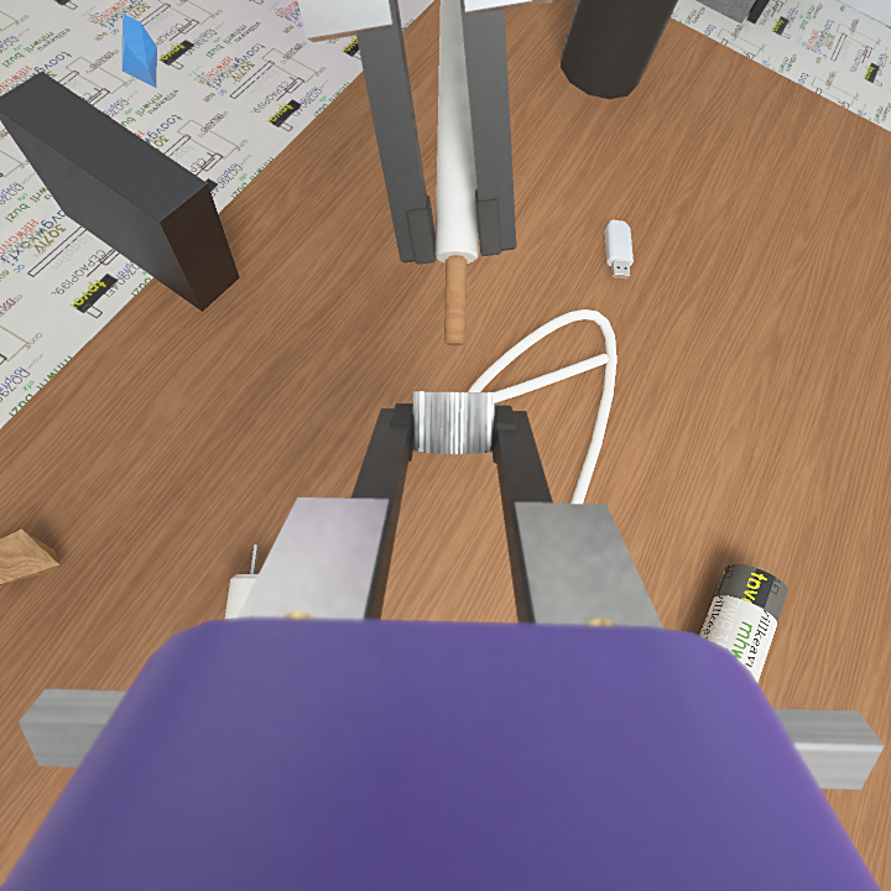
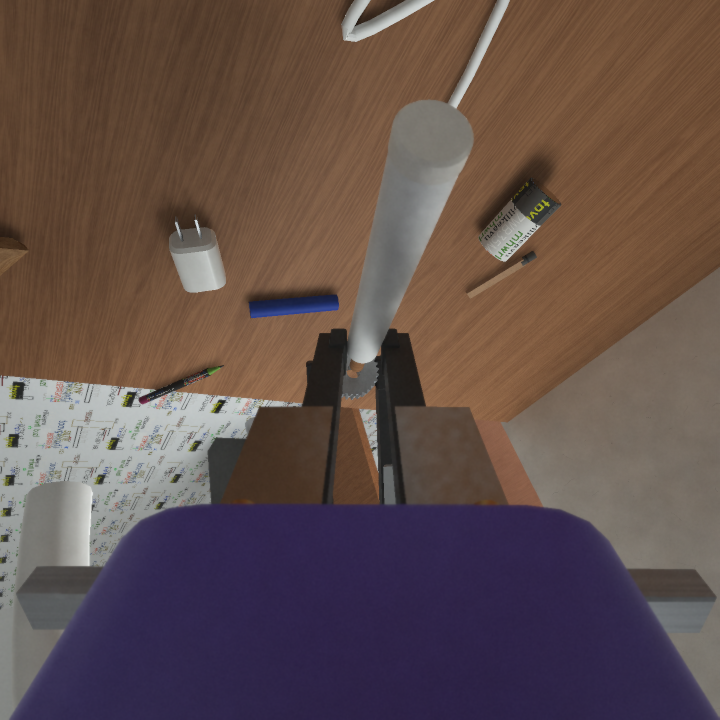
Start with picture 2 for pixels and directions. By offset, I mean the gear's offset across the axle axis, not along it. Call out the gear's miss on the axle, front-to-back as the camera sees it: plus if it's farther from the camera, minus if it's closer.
+1.2 mm
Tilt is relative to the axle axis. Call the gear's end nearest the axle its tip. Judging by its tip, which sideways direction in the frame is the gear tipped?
Right
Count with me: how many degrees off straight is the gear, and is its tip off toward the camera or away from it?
6 degrees, toward the camera.
